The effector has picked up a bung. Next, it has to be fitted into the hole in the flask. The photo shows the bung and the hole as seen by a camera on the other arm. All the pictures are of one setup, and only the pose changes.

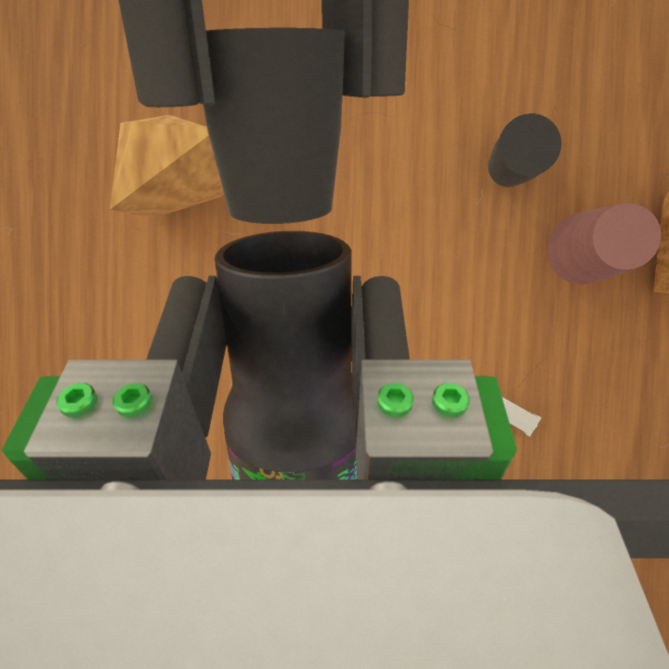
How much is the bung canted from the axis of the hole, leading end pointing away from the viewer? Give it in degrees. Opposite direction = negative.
0
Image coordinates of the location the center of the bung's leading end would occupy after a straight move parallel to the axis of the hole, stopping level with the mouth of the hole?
(284, 250)
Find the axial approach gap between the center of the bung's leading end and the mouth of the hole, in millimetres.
8.5 mm

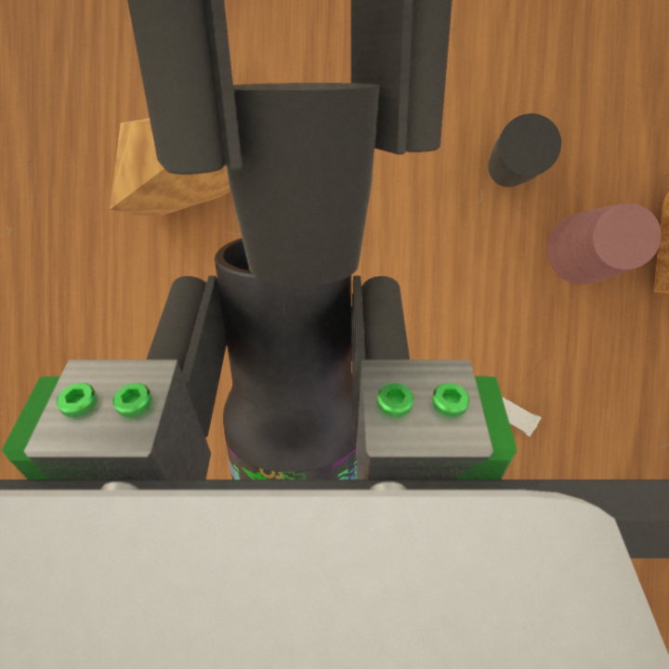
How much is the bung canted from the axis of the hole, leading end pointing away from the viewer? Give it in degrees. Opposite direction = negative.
0
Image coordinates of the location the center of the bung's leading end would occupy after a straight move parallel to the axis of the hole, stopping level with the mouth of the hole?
(304, 268)
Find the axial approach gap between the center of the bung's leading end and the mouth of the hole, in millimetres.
0.9 mm

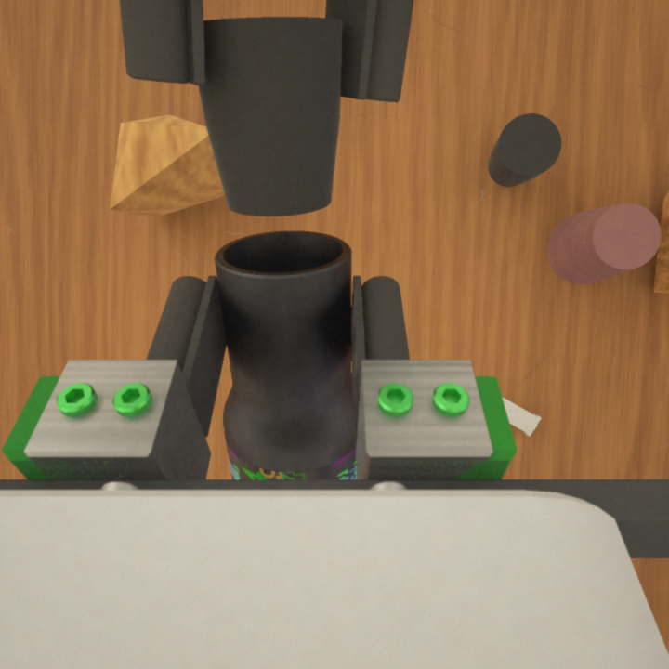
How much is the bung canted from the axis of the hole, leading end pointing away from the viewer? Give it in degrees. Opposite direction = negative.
0
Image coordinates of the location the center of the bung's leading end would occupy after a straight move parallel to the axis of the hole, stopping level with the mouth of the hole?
(283, 250)
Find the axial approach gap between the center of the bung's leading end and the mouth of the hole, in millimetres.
9.9 mm

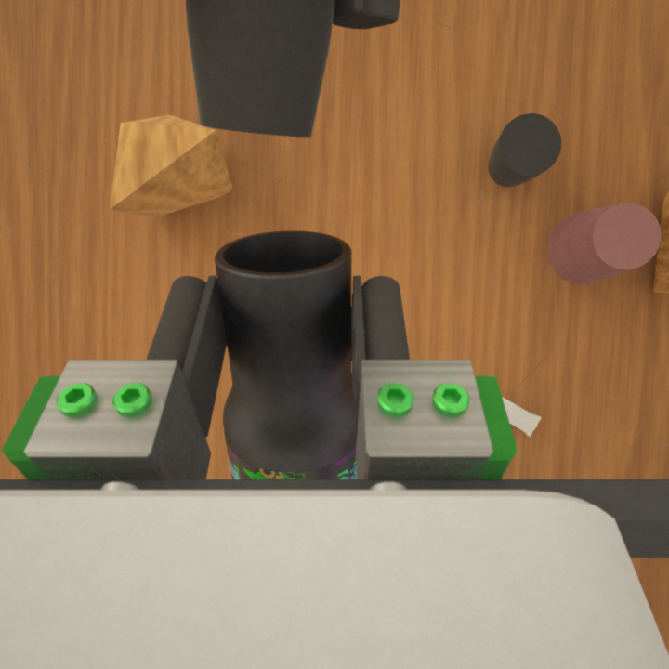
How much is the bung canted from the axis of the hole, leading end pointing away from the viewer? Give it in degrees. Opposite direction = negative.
-4
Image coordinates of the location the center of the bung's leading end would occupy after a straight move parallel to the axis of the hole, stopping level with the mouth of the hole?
(267, 249)
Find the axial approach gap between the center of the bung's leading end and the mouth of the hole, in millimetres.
22.8 mm

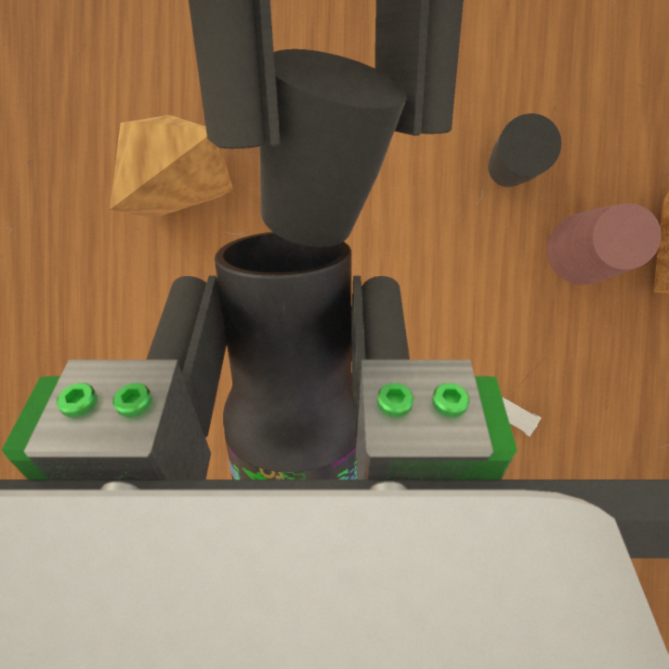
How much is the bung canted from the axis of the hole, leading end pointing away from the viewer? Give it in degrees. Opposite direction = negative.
+17
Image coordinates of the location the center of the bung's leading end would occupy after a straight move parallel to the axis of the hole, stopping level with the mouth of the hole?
(307, 235)
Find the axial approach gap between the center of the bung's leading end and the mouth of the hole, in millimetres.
3.8 mm

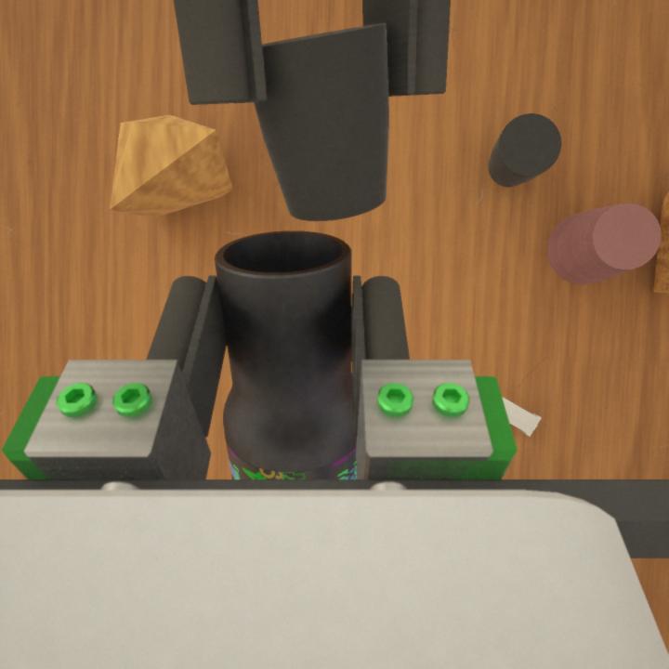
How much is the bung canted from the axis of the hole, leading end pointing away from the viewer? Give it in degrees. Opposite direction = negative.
+3
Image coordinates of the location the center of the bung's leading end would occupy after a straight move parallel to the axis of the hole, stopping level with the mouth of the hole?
(337, 242)
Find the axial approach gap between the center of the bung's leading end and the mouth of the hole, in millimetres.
8.3 mm

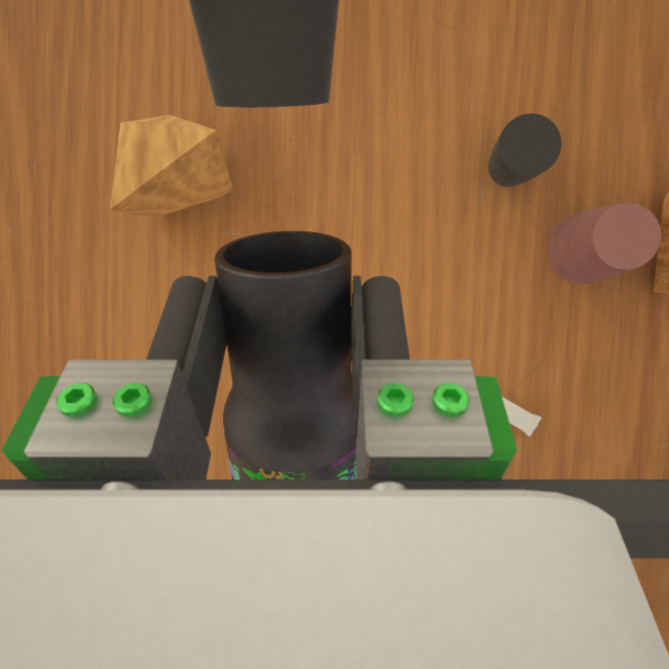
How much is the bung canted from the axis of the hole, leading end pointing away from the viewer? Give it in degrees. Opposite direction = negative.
0
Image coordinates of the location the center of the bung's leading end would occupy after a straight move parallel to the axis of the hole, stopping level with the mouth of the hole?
(283, 250)
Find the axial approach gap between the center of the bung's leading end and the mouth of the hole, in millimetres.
27.5 mm

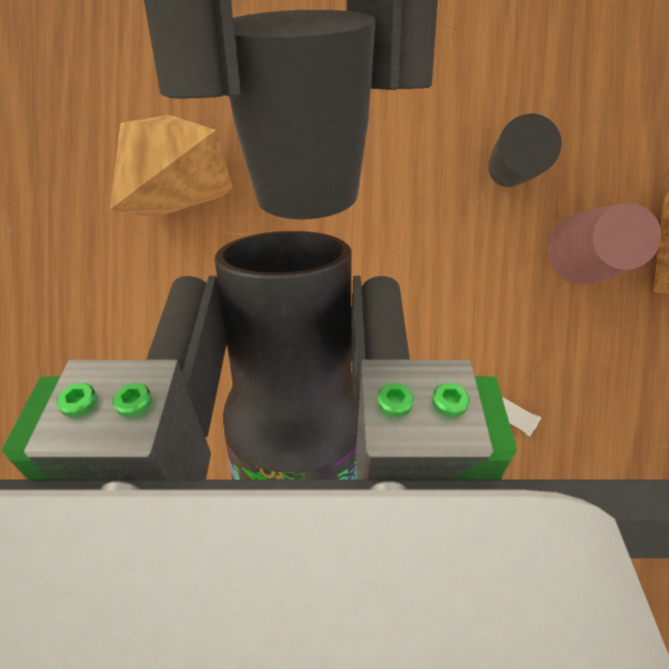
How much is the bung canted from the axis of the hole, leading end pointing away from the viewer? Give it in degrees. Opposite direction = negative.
+12
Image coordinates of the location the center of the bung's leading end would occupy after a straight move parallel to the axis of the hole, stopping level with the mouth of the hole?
(309, 245)
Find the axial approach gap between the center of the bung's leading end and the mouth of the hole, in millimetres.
10.4 mm
